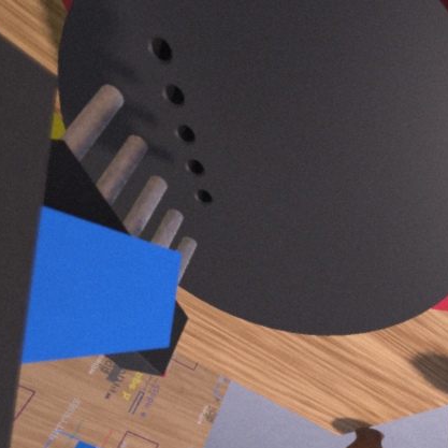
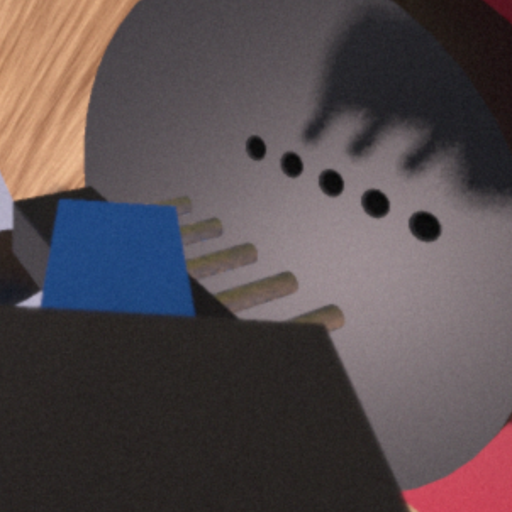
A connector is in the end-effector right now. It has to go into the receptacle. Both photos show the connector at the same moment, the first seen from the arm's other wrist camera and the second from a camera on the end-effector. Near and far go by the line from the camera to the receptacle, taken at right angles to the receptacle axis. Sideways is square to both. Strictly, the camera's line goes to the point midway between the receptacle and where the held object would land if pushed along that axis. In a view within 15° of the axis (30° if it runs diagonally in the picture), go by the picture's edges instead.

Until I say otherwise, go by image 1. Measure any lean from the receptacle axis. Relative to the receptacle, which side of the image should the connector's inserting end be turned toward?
Right
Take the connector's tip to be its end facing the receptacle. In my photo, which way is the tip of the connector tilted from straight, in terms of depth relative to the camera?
Toward the camera
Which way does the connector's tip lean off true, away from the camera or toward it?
Toward
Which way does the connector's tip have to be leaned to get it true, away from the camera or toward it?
Away
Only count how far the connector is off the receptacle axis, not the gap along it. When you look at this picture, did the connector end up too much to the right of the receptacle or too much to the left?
right
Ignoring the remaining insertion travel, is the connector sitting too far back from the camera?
No.
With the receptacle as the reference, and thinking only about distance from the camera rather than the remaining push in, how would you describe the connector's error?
Closer to the camera than the target
